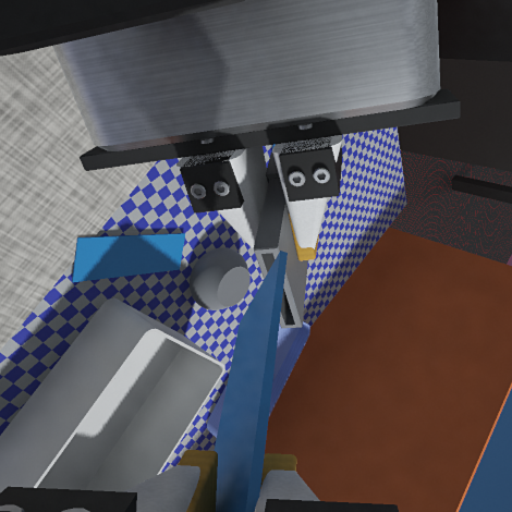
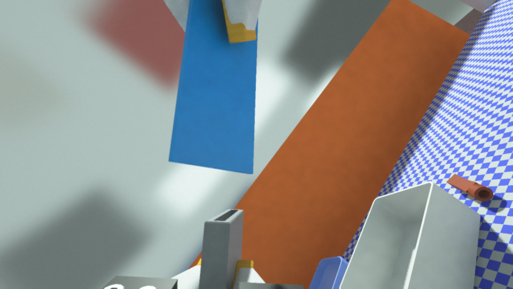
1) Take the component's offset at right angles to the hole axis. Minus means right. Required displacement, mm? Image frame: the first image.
-5.8 mm
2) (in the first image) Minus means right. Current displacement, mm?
5.8 mm
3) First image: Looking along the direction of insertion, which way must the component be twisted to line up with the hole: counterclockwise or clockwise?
counterclockwise
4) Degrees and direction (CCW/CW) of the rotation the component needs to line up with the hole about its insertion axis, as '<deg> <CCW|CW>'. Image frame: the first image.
34 CCW
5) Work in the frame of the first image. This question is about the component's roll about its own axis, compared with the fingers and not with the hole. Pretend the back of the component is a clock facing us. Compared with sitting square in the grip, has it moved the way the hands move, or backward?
It has moved the way the hands move, 22°.
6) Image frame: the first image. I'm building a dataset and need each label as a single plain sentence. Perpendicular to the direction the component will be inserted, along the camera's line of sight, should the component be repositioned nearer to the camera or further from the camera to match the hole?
It should be repositioned further from the camera.
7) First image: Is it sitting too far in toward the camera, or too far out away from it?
Too far in toward the camera
